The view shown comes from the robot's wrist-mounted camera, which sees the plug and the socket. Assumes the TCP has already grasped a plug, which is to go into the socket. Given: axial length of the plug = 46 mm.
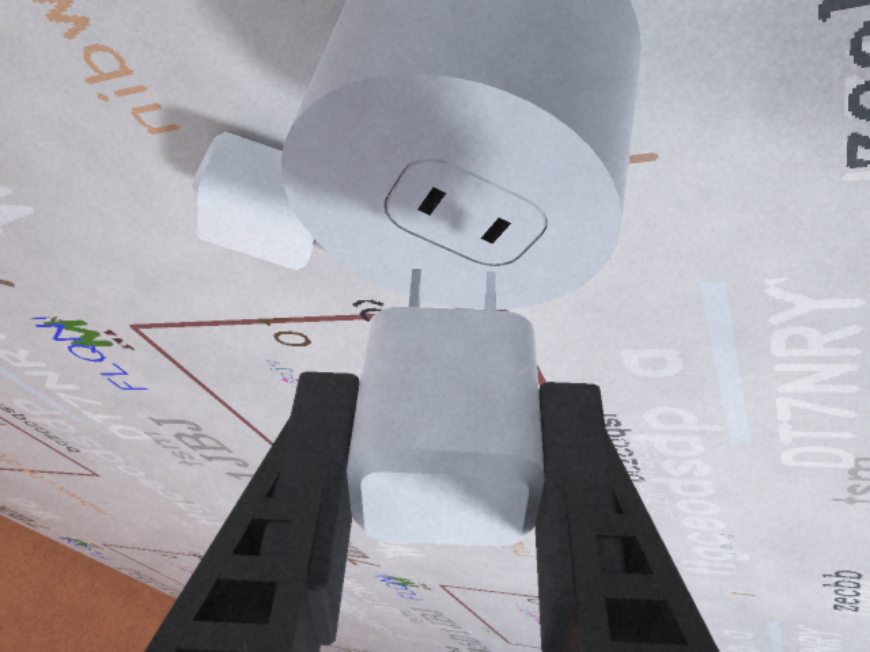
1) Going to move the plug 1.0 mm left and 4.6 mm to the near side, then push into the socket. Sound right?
Not yet. Swing the plug's rear end 8 degrees left and 15 degrees to the far side, pivoting on its leading end. Roll it 24 degrees clockwise, as seen from its rear end. Then make that move, and push it straight in.
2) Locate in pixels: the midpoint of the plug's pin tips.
(453, 282)
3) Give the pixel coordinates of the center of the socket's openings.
(463, 216)
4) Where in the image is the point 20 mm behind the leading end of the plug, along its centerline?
(449, 367)
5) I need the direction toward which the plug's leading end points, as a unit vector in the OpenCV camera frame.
[0.04, -0.70, 0.71]
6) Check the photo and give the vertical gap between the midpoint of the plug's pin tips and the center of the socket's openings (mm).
11.1
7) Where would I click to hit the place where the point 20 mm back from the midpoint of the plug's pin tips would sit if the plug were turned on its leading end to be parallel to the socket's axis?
(428, 382)
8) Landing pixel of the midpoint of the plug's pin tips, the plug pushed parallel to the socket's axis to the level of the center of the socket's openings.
(465, 233)
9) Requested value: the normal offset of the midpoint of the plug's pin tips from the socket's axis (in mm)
4.7
